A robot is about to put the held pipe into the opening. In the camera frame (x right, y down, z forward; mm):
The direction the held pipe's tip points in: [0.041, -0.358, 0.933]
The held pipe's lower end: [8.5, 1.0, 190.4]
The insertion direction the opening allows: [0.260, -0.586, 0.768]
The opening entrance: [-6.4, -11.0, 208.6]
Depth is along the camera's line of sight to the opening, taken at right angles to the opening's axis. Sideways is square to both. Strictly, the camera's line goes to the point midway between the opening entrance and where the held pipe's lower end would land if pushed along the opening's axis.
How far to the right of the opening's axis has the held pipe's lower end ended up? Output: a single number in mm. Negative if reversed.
18
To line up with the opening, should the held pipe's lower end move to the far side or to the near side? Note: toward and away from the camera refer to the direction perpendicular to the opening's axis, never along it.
far side
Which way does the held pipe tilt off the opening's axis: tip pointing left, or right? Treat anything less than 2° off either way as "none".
left
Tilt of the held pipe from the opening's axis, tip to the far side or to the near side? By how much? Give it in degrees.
far side, 20°
